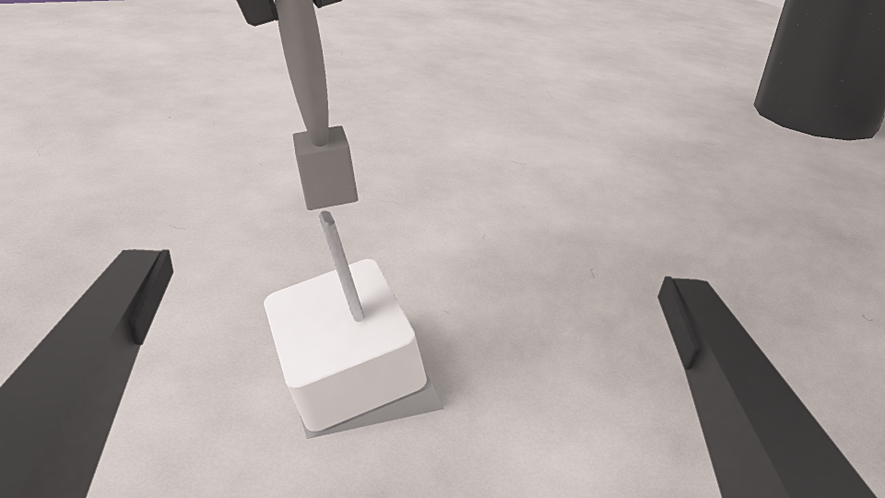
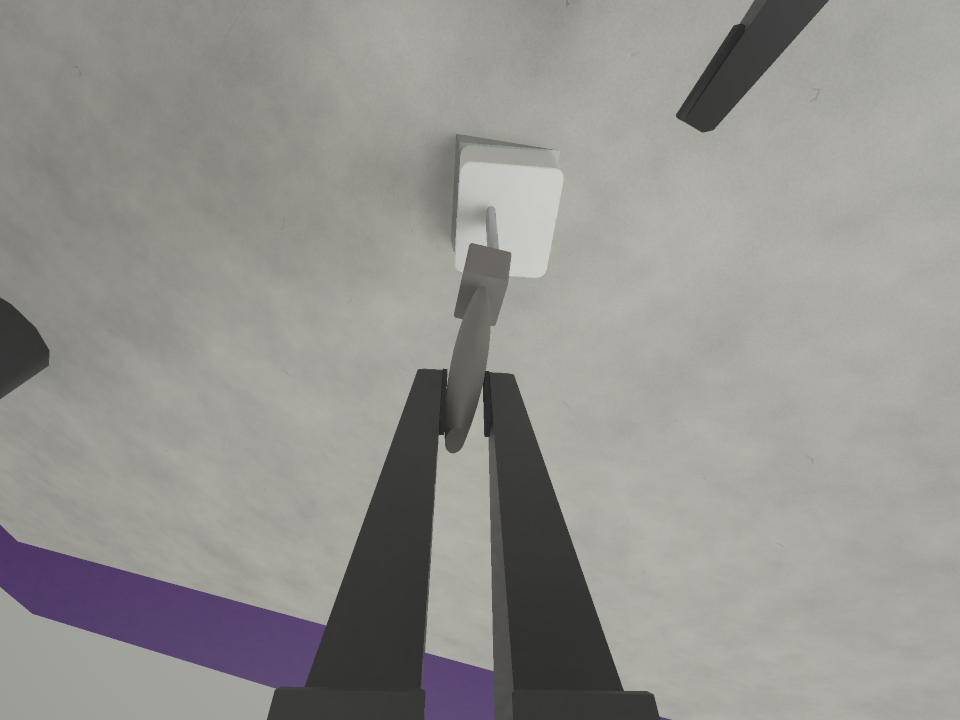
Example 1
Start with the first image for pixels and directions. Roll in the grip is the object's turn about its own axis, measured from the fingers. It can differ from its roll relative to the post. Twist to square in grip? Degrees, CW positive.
-7°
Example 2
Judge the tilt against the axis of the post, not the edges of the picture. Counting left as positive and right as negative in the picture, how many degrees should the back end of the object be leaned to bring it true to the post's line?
6°
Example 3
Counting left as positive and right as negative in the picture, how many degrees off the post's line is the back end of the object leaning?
-6°
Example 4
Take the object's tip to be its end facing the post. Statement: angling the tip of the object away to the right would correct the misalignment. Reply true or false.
true
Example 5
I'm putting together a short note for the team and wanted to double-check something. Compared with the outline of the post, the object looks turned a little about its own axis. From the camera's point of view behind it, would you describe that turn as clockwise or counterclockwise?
Clockwise
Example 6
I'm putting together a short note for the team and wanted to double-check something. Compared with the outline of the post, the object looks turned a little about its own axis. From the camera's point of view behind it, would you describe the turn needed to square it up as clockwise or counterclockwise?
Counterclockwise
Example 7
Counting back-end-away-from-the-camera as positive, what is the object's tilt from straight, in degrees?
7 degrees
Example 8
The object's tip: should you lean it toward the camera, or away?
away
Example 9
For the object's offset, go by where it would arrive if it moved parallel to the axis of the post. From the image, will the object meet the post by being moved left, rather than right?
Yes
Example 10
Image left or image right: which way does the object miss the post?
Image right
